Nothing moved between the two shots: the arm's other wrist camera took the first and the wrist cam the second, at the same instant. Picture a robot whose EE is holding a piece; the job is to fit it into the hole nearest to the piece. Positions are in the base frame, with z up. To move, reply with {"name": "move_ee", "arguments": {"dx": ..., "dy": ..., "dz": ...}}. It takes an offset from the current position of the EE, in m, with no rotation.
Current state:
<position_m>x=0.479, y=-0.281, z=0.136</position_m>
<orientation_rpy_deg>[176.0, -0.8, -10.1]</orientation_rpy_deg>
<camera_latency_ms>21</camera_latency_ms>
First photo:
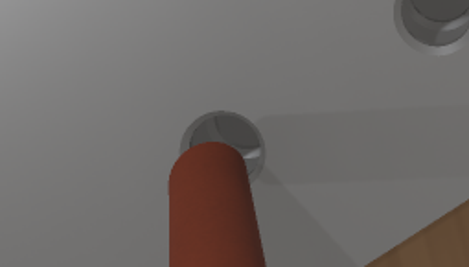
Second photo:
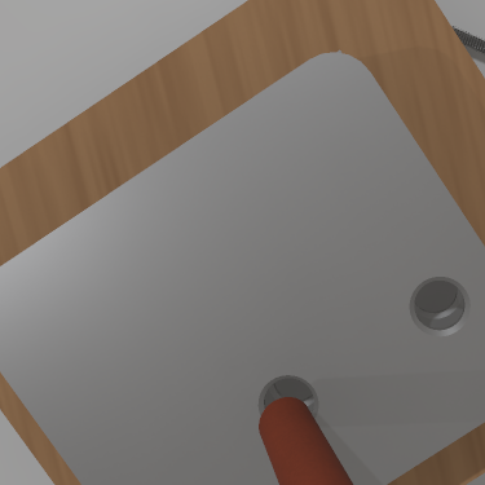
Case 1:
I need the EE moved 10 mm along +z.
{"name": "move_ee", "arguments": {"dx": 0.000, "dy": 0.000, "dz": 0.010}}
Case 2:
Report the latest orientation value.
[176.0, -0.8, -10.1]
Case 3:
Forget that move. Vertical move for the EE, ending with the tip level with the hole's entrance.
{"name": "move_ee", "arguments": {"dx": 0.000, "dy": 0.000, "dz": -0.009}}
